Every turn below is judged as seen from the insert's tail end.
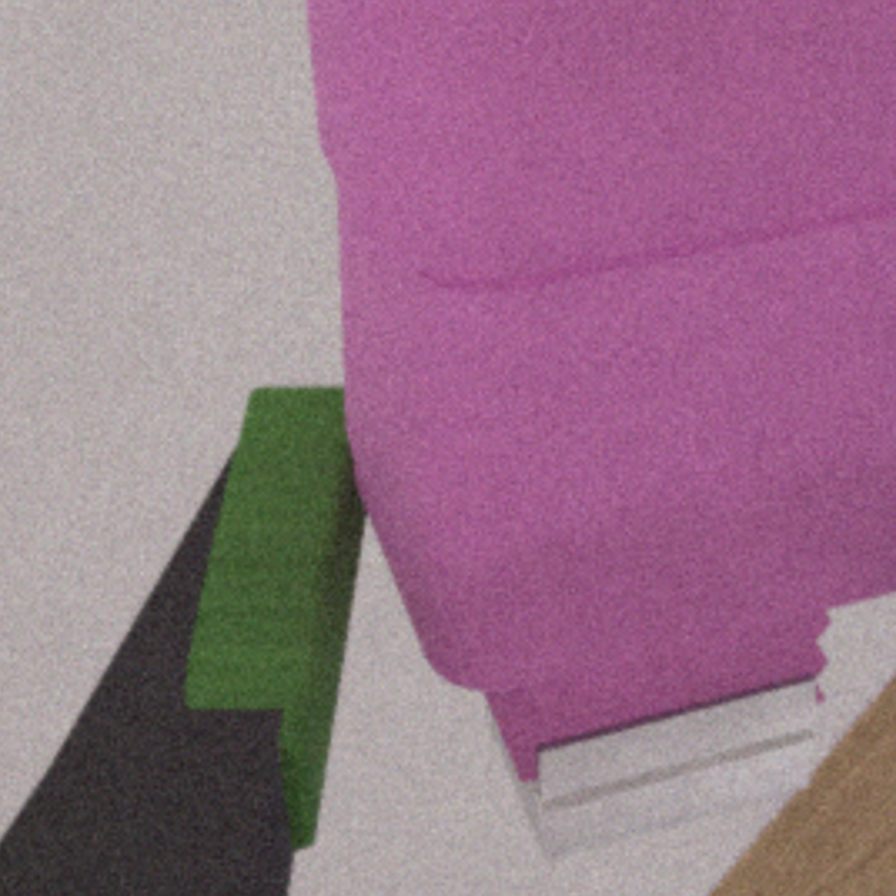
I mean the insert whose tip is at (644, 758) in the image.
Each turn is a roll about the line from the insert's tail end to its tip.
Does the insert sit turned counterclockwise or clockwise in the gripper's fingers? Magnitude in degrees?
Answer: counterclockwise, 20°
